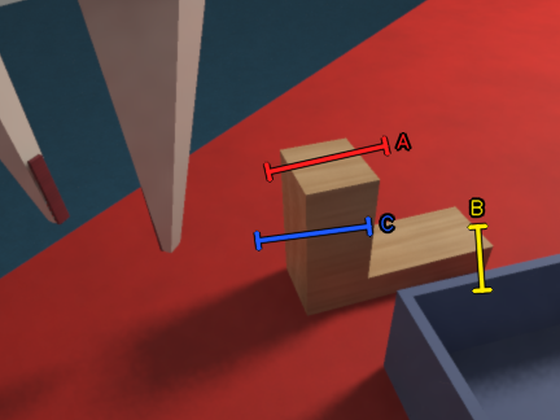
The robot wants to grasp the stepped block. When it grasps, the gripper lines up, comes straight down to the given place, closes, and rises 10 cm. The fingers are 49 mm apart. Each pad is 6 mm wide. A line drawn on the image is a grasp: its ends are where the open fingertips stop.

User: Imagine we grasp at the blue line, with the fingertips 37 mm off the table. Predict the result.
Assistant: It's held firmly, and lifts cleanly.
